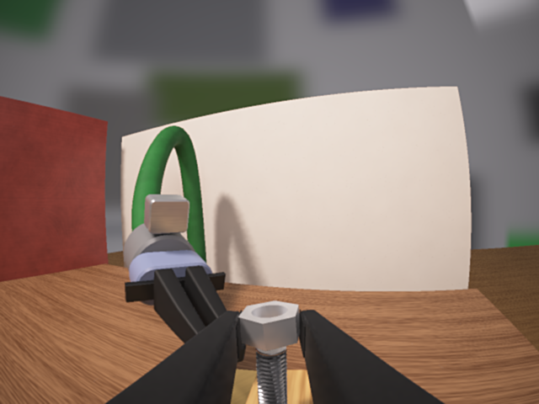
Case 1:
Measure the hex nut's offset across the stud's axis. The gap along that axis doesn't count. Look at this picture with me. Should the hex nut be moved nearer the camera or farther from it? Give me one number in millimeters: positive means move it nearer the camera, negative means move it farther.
-5.0 mm

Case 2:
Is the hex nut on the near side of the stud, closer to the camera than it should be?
Yes

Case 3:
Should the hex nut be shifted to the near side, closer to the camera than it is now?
No

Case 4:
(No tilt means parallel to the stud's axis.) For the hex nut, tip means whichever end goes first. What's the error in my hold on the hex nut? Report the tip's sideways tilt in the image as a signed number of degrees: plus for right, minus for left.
3.6°
